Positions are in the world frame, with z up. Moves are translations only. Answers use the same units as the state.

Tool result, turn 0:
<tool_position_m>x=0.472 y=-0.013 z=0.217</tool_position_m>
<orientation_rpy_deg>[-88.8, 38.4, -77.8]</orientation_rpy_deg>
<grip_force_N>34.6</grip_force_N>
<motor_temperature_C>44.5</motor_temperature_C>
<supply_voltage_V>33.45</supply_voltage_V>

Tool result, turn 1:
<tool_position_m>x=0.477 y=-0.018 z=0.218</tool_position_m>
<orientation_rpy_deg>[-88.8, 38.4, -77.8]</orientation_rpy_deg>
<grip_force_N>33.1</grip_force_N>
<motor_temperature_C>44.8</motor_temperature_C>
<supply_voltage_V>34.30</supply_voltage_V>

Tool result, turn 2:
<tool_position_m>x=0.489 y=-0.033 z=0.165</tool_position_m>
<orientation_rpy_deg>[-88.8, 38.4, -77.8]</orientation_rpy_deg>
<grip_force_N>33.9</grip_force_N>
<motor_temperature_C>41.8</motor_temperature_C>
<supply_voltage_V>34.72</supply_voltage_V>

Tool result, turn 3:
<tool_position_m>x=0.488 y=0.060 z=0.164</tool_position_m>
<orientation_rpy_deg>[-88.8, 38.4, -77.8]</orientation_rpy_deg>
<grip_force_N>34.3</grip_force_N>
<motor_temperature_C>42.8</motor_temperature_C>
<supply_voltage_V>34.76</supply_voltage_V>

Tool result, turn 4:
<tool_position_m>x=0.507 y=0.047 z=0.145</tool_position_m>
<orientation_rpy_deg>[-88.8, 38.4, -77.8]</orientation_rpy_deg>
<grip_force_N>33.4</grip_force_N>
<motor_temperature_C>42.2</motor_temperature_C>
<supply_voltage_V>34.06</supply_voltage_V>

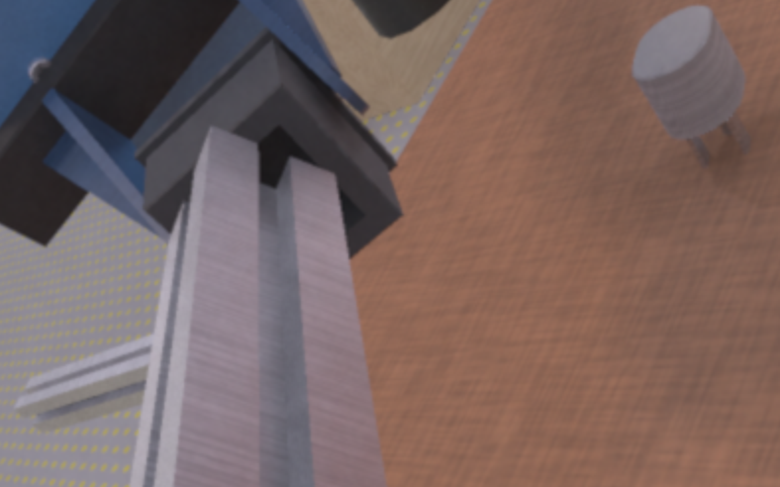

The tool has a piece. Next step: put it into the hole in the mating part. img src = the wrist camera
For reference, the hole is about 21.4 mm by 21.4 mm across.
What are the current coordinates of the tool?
x=0.507 y=0.047 z=0.145
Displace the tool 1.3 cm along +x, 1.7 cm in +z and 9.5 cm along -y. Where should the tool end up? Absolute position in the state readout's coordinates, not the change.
x=0.520 y=-0.048 z=0.162
